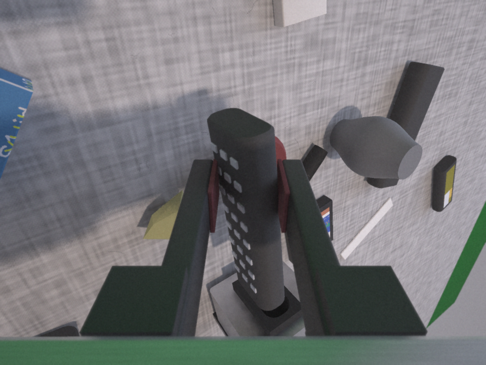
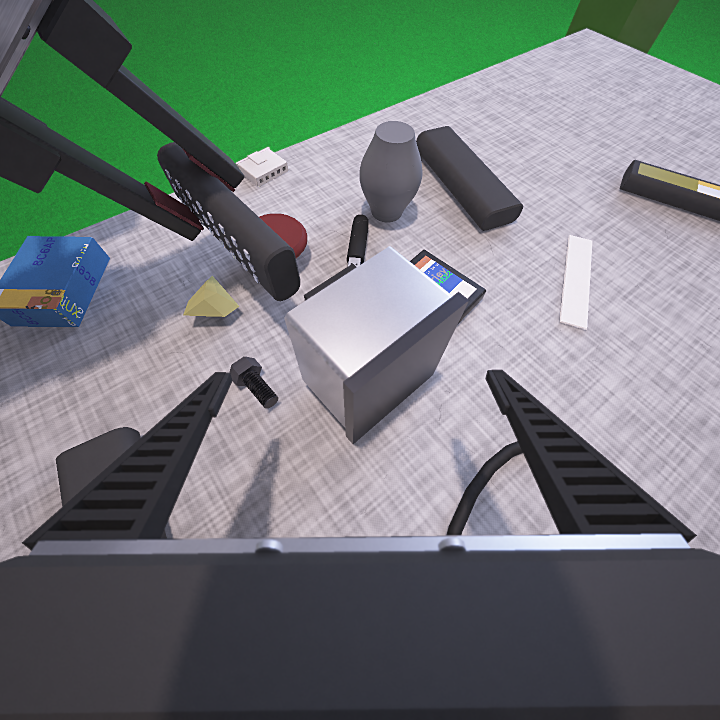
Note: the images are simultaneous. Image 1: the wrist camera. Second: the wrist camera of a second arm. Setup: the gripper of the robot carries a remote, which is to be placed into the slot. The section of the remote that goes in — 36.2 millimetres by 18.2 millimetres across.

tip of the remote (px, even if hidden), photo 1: [260, 287]
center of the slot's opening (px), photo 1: [266, 294]
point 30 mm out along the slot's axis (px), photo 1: [263, 267]
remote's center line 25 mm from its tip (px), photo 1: [256, 261]
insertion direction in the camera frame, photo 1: [0.11, 0.81, 0.57]
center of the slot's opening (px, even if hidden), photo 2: [331, 309]
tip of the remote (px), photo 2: [285, 277]
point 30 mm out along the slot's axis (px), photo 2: [297, 276]
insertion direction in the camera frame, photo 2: [0.66, 0.67, -0.34]
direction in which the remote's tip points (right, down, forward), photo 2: [0.66, 0.67, -0.34]
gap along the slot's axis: 26.3 mm
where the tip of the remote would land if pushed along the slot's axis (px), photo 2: [316, 307]
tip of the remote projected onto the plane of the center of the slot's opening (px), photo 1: [263, 310]

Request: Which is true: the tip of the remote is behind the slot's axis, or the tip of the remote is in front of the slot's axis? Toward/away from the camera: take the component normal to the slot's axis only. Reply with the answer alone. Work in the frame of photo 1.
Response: in front

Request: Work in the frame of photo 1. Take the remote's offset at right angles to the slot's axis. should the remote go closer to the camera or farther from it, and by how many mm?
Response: farther from the camera, 12.6 mm

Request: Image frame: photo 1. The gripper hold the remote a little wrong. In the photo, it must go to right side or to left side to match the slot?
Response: Right side

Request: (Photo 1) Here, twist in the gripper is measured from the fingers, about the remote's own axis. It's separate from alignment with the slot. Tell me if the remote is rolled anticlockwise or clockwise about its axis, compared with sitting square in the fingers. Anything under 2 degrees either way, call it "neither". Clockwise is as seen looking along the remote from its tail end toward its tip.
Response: anticlockwise
